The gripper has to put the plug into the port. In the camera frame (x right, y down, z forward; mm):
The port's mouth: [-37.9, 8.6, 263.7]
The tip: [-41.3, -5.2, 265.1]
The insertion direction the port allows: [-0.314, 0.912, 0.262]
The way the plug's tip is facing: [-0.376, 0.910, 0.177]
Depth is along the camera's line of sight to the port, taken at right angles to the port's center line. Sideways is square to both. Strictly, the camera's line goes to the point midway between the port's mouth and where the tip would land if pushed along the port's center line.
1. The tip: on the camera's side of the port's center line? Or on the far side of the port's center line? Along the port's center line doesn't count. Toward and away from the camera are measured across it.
far side

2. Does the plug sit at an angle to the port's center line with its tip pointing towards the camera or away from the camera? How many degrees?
towards, 4 deg

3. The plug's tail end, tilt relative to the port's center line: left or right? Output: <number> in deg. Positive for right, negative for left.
+4

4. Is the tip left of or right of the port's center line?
left
